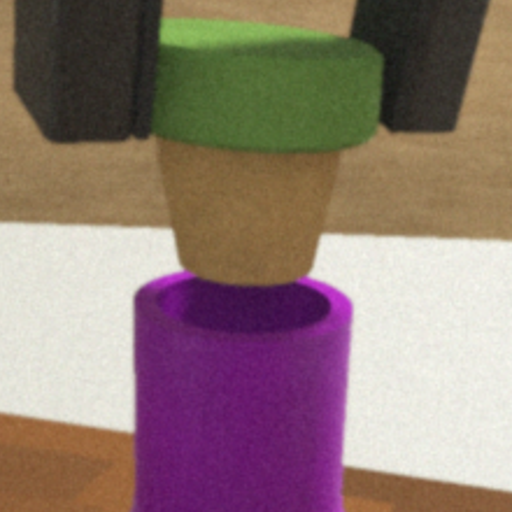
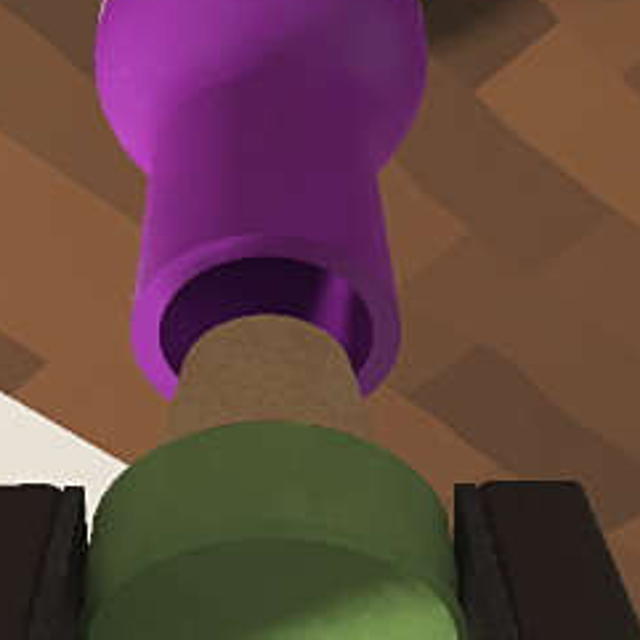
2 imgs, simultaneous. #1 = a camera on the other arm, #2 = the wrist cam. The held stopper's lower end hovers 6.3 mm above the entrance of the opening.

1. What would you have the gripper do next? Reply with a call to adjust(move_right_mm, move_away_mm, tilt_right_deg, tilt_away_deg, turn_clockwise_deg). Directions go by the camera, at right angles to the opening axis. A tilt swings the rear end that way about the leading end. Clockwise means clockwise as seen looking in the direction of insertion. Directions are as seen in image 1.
adjust(0.0, 0.0, 0, 0, 0)
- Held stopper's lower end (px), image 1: [246, 263]
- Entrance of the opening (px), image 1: [245, 301]
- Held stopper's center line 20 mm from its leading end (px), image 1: [250, 133]
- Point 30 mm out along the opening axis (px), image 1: [251, 107]
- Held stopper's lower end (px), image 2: [266, 377]
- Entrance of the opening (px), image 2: [265, 337]
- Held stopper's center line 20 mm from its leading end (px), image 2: [269, 526]
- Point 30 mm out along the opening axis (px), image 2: [270, 560]
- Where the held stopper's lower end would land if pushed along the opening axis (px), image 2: [265, 337]
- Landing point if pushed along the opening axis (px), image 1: [245, 301]
